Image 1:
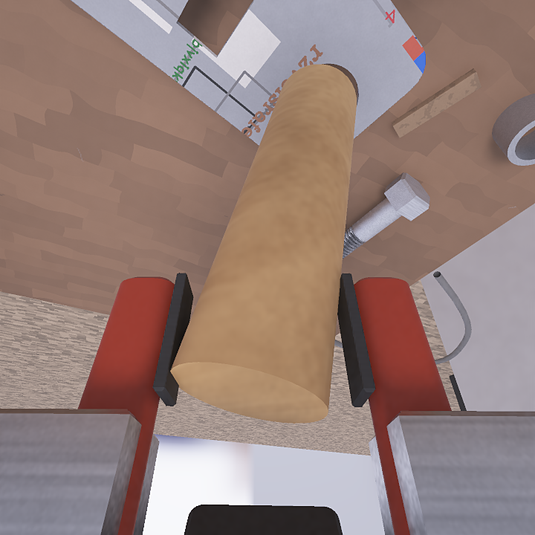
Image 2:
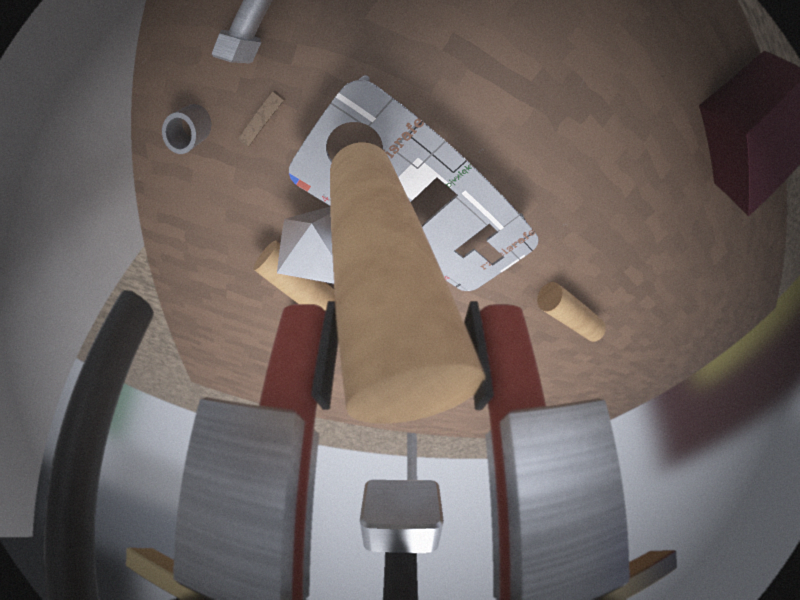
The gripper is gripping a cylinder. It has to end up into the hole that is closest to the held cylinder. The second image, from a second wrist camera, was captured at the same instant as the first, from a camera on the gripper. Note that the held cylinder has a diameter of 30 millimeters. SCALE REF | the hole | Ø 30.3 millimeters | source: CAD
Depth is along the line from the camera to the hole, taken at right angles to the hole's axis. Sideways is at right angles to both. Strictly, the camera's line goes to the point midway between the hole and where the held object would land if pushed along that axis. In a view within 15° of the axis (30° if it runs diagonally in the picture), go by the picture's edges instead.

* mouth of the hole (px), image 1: (322, 102)
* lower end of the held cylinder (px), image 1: (316, 106)
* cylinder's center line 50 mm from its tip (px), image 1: (297, 188)
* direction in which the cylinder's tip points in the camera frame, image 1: [0.22, -0.78, 0.59]
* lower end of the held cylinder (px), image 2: (360, 171)
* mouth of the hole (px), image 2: (354, 148)
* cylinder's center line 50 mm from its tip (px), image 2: (374, 227)
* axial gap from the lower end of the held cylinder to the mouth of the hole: 17 mm
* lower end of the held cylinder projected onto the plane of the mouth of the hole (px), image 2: (364, 158)
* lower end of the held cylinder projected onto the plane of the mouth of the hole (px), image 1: (312, 87)
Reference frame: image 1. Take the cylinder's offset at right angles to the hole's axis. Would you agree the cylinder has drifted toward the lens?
Yes
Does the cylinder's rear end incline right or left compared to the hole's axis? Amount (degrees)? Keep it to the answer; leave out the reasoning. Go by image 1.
left, 11.4°
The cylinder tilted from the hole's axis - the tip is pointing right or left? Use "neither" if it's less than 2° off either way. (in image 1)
right
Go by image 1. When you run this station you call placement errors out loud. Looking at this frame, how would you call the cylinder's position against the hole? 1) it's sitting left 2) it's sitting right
1
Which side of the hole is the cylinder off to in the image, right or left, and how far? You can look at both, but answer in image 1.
Left, 3 mm
